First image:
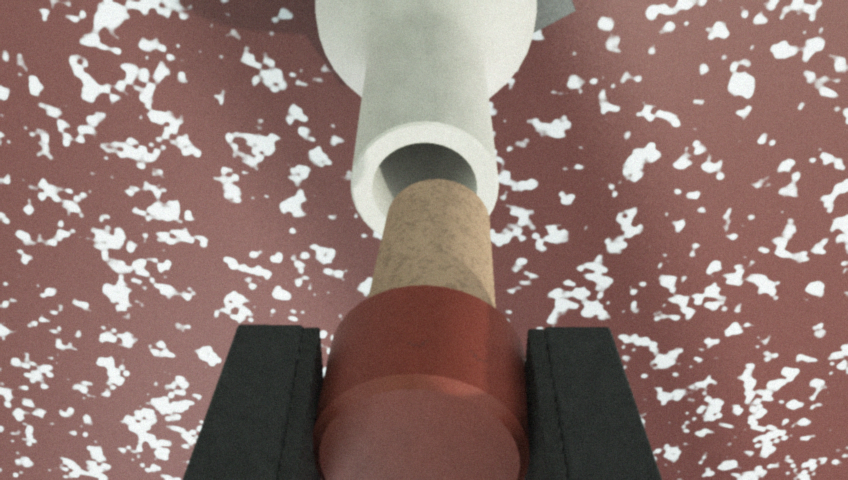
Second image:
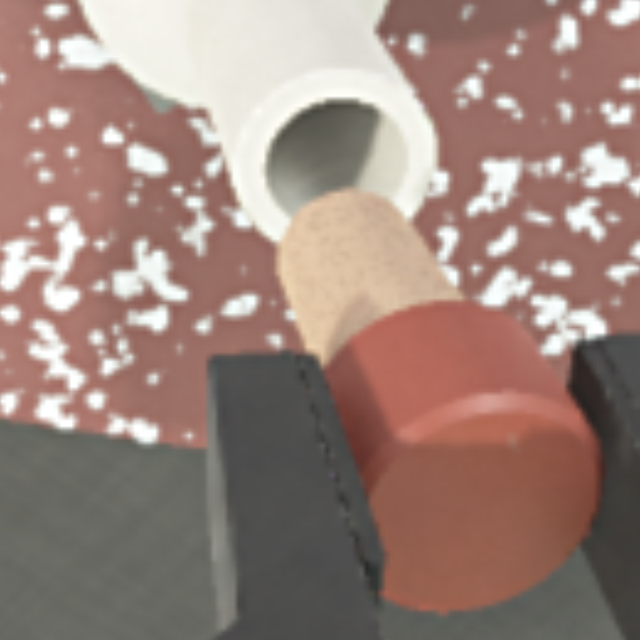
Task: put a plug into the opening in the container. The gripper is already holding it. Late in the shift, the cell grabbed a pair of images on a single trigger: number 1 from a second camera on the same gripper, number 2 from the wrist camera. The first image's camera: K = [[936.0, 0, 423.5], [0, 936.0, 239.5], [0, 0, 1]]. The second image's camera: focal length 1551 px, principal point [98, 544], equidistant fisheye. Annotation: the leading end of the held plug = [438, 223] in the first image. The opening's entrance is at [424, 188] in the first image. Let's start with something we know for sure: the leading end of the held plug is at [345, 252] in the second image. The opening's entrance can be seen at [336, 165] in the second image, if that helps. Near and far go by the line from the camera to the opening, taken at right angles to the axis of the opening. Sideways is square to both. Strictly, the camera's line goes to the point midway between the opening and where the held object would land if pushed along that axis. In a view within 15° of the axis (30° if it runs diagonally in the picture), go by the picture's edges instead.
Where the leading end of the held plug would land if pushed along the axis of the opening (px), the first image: [437, 171]
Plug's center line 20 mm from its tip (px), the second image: [401, 358]
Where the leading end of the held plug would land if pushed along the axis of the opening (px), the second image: [318, 191]
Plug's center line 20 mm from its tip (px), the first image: [430, 315]
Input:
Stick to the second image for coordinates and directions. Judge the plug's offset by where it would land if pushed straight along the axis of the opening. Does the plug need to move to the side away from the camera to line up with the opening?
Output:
No
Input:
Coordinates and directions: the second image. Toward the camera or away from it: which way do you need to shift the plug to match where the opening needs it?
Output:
Toward
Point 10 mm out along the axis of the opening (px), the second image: [356, 207]
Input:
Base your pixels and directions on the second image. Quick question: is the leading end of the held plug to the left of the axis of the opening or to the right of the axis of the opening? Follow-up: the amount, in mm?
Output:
3 mm left
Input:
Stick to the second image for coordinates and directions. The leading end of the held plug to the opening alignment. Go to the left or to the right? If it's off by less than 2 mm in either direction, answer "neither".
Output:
Right
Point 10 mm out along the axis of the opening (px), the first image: [424, 225]
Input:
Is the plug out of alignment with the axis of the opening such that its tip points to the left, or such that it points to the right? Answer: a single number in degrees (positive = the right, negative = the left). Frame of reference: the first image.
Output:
3
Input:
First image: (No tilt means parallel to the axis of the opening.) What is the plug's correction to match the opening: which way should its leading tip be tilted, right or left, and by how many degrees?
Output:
Left, 3 degrees
